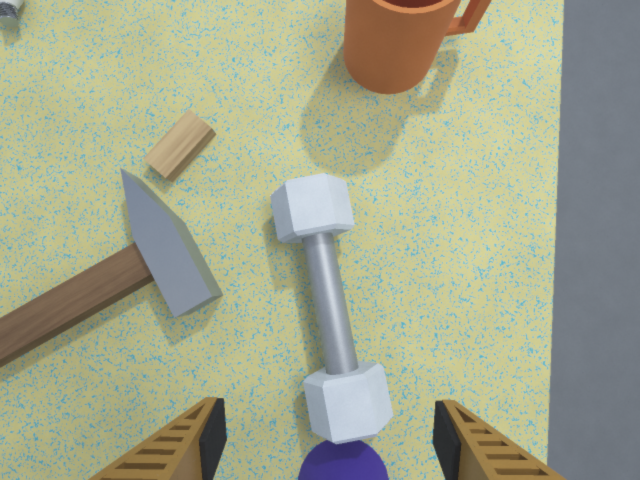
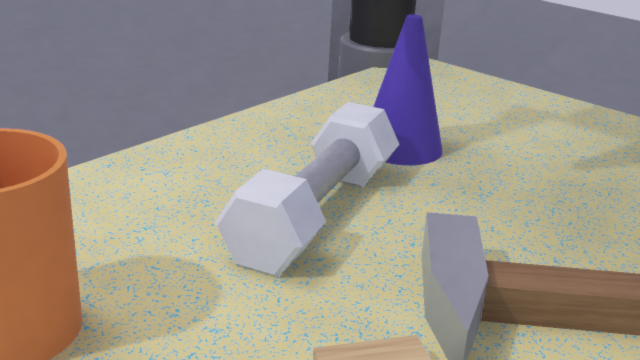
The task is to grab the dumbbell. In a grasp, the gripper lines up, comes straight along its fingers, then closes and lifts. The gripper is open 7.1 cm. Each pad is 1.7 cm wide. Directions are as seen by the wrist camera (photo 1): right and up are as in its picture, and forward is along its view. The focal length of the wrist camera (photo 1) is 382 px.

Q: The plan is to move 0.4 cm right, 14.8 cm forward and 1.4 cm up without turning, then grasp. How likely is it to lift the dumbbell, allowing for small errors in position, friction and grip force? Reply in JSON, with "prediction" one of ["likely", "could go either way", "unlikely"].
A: {"prediction": "could go either way"}

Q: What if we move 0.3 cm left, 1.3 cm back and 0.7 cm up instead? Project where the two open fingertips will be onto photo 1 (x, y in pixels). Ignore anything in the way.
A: [207, 414] and [437, 417]

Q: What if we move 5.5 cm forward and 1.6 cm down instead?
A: [253, 398] and [399, 400]

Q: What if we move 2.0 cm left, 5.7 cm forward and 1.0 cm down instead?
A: [214, 384] and [358, 386]
